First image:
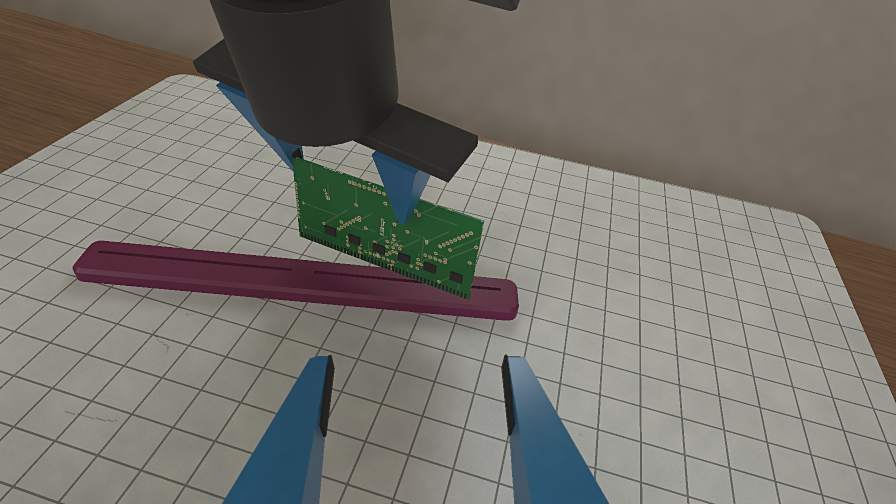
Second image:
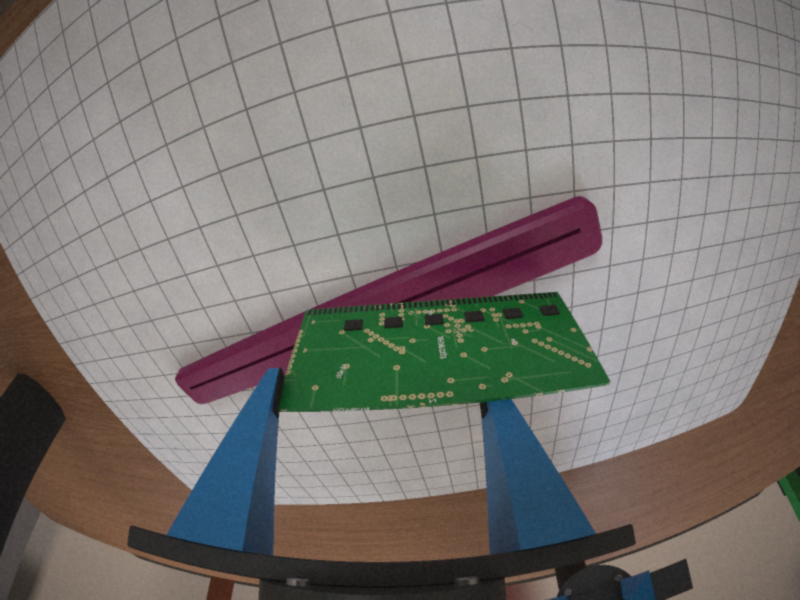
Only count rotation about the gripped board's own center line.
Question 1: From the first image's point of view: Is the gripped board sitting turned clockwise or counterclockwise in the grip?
Counterclockwise
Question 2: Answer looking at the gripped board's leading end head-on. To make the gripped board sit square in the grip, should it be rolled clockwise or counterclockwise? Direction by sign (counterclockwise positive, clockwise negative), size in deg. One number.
7
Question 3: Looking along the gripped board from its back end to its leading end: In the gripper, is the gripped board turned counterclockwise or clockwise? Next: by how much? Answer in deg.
7 deg counterclockwise
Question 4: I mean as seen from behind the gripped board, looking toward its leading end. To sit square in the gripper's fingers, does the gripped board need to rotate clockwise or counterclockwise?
Clockwise
